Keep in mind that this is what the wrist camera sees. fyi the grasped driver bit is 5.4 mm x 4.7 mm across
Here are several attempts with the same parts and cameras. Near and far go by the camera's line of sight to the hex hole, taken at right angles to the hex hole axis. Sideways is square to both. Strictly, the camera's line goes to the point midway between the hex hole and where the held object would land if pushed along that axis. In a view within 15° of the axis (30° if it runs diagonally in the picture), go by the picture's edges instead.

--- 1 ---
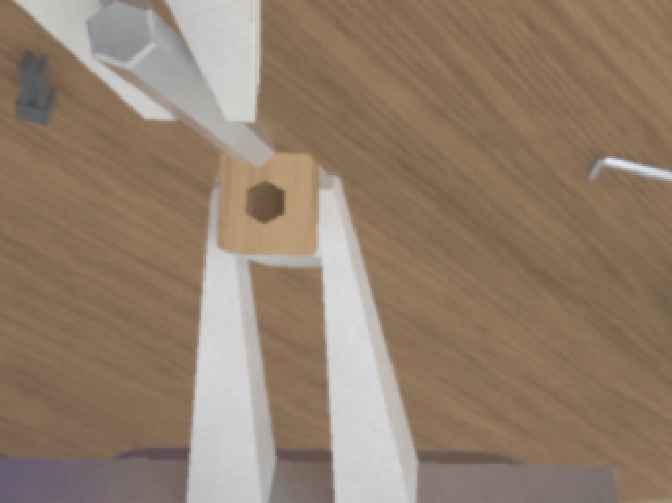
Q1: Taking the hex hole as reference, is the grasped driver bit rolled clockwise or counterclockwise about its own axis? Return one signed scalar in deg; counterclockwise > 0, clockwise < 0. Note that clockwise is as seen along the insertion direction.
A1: 12

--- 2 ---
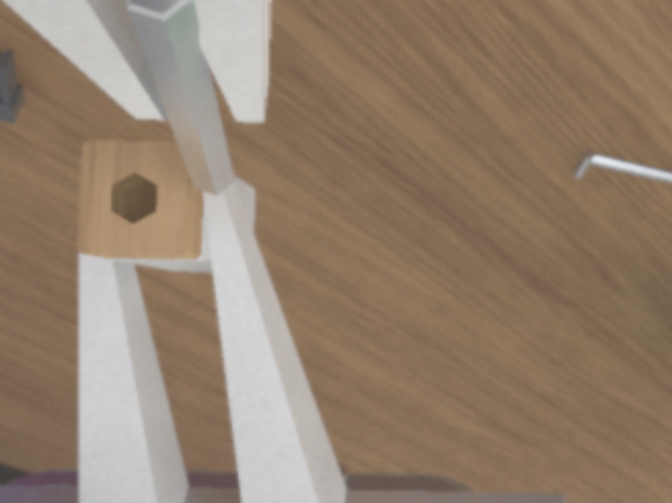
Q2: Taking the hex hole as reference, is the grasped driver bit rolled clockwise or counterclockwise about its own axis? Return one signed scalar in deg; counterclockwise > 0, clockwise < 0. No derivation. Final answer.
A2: 15

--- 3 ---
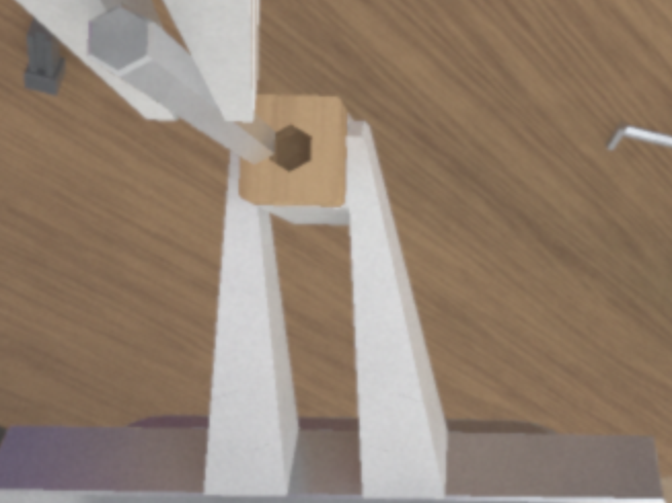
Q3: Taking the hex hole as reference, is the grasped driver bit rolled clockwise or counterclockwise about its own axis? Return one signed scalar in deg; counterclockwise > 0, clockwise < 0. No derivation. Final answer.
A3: 0

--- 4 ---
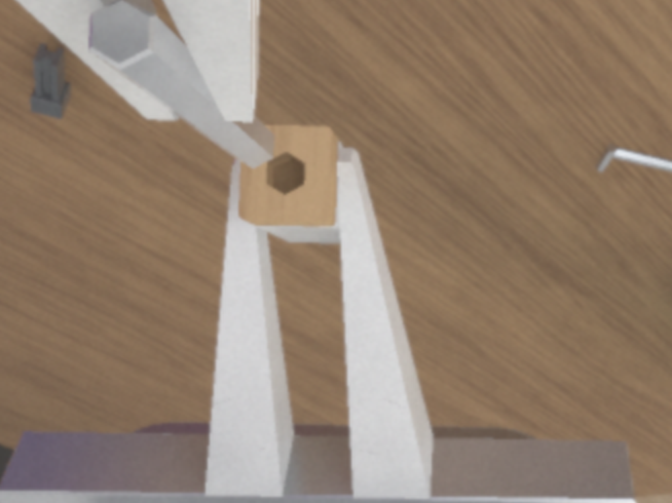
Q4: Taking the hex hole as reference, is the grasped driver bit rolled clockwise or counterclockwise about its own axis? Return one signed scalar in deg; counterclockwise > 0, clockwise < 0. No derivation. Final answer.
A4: 0

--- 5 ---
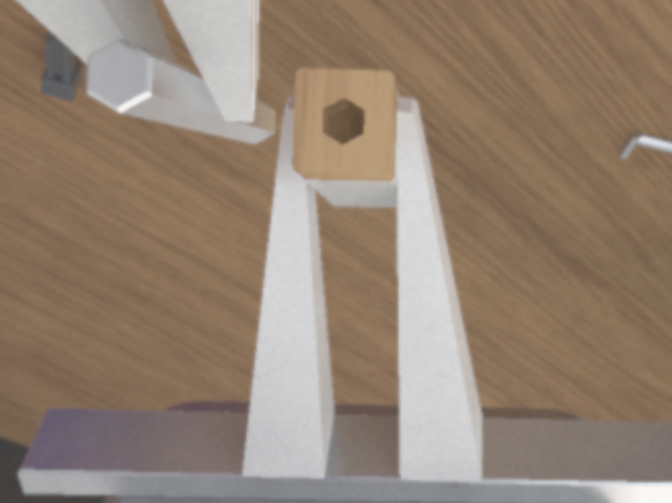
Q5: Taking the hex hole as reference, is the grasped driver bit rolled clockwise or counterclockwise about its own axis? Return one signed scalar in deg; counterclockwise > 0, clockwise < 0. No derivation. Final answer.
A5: 0

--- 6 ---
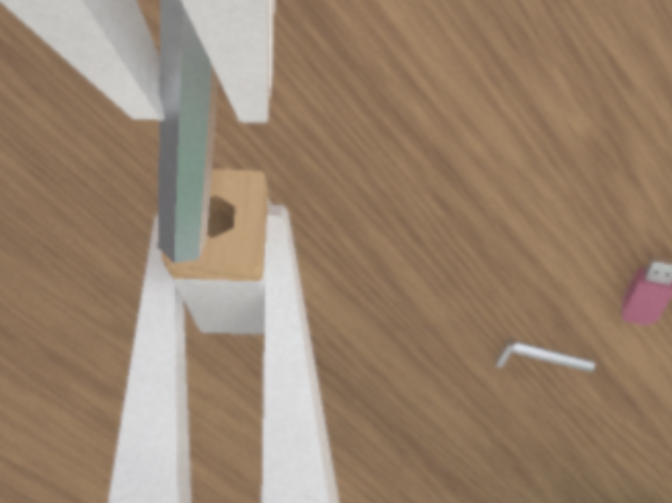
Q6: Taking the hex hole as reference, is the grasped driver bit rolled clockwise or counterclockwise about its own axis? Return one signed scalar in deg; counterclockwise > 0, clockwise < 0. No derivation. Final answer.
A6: -13

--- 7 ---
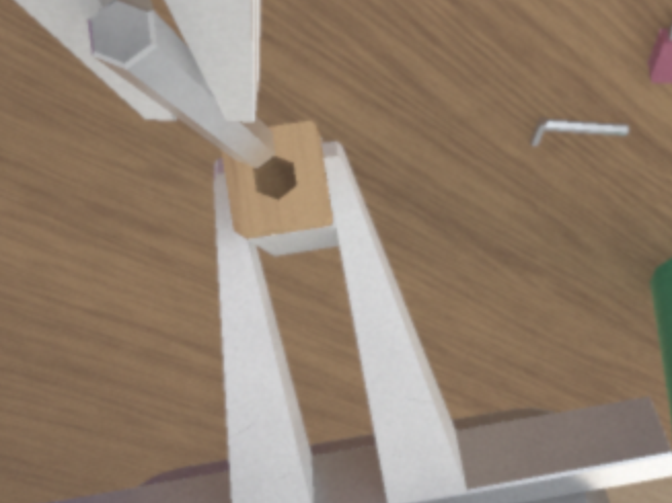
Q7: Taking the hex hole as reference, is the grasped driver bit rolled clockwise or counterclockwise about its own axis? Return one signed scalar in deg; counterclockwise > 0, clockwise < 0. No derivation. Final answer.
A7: -1

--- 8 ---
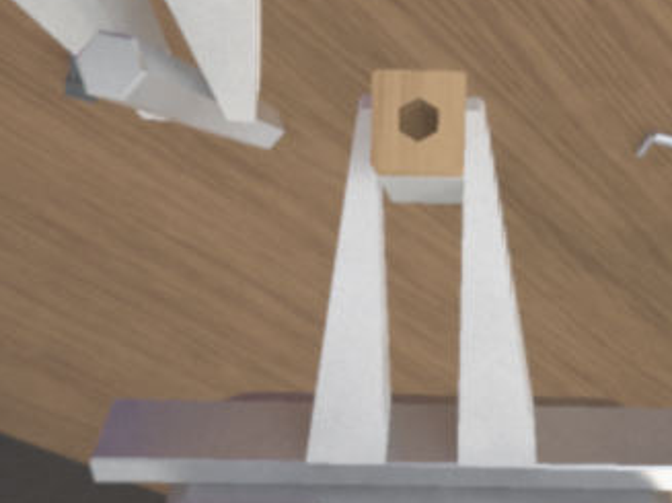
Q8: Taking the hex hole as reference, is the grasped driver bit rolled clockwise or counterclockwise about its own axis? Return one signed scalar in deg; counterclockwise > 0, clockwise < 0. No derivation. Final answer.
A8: 20
